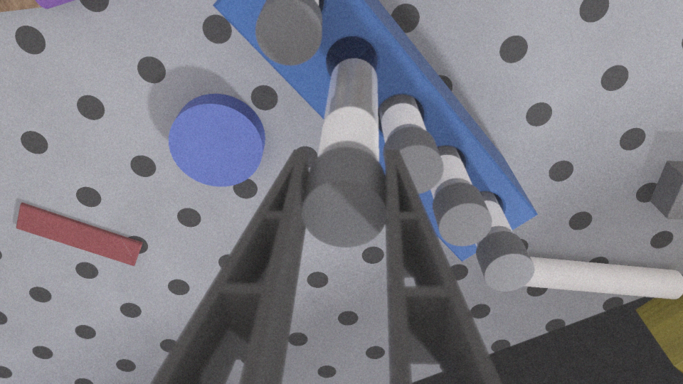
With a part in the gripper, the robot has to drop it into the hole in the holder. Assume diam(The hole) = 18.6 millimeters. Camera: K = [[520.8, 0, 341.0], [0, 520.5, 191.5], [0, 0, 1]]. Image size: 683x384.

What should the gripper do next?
Swing the part's back end 4° right and 2° closer to the camera, pivoting on its tip. Then push it straight in.
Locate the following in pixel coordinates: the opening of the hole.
x=351, y=62
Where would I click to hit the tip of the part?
x=354, y=79
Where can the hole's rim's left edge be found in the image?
x=325, y=66
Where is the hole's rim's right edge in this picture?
x=377, y=59
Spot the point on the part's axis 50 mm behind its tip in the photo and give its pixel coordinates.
x=348, y=161
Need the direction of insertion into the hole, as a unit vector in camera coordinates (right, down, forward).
[-0.02, -0.54, 0.84]
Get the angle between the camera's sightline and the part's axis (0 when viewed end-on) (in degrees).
23°
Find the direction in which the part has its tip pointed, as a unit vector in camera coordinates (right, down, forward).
[0.05, -0.58, 0.81]
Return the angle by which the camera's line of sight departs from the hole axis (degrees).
19°
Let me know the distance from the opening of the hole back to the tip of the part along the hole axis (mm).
20 mm
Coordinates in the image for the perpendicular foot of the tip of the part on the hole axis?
x=354, y=83
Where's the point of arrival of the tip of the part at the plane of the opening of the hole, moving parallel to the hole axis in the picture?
x=351, y=59
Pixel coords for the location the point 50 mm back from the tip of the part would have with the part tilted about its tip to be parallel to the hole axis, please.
x=362, y=152
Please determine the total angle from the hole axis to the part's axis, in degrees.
5°
